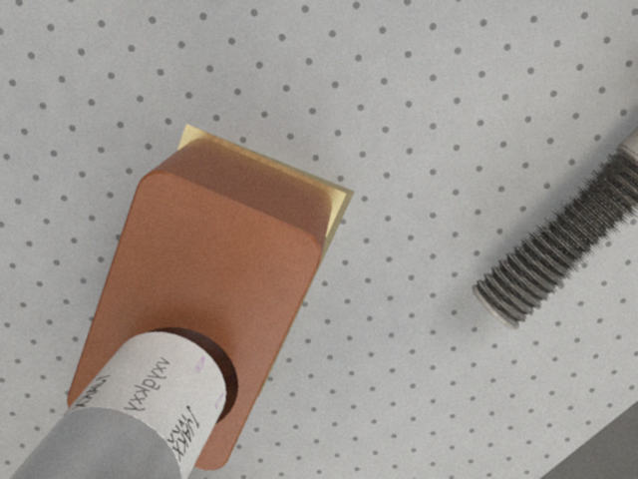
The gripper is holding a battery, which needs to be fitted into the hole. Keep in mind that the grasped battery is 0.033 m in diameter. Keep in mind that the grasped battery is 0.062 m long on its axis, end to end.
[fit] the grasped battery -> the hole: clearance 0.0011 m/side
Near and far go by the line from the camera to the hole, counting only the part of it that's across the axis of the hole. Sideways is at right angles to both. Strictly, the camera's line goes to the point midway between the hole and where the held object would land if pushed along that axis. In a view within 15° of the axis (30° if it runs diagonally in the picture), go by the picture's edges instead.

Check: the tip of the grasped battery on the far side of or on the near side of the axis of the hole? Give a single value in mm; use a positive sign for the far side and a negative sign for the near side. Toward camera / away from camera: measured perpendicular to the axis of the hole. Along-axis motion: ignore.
-4
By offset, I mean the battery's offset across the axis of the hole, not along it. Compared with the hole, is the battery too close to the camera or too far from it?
Too close
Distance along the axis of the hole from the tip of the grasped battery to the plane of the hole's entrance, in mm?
8 mm
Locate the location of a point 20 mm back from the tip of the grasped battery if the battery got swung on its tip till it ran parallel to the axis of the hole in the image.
(144, 427)
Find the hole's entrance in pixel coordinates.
(179, 380)
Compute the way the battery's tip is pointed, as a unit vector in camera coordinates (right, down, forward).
[0.18, -0.39, 0.90]
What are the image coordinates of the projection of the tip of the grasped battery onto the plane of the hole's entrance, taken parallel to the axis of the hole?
(177, 366)
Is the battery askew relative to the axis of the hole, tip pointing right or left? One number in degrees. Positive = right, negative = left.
3
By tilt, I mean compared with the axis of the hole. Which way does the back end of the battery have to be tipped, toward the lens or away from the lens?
Toward the lens
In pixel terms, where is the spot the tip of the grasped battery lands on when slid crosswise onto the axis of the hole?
(170, 397)
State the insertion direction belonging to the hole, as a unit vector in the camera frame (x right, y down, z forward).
[0.09, -0.34, 0.94]
